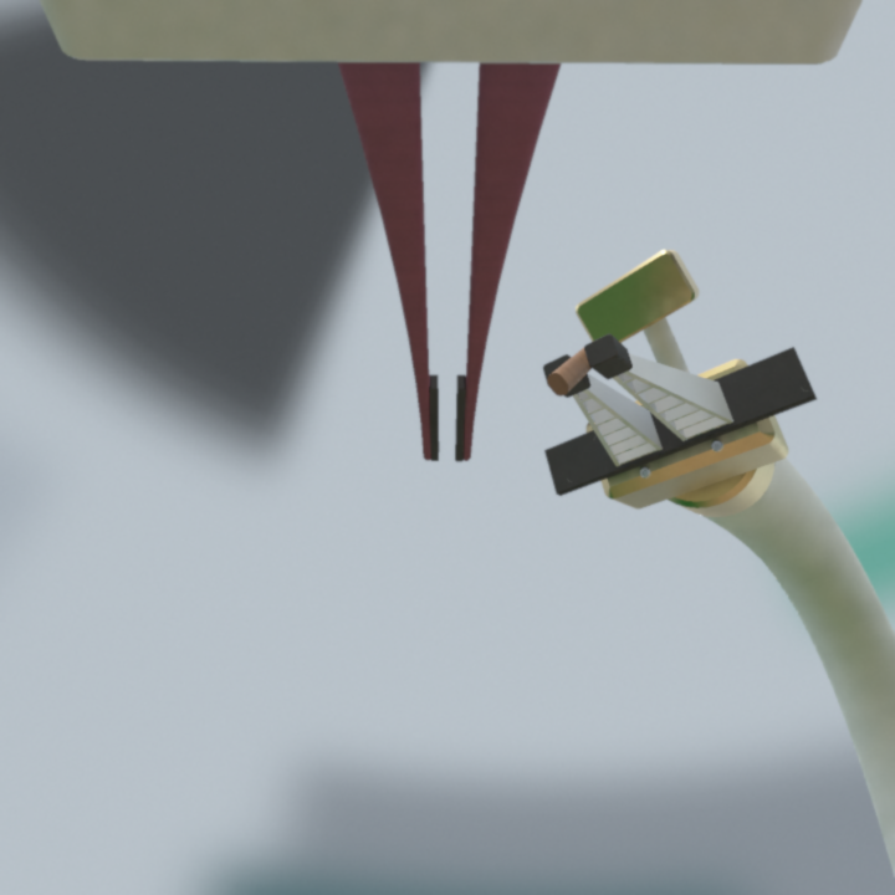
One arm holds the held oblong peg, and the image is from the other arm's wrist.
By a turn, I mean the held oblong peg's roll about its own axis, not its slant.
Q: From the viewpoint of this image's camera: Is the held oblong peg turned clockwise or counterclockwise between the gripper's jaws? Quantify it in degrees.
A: counterclockwise, 12°
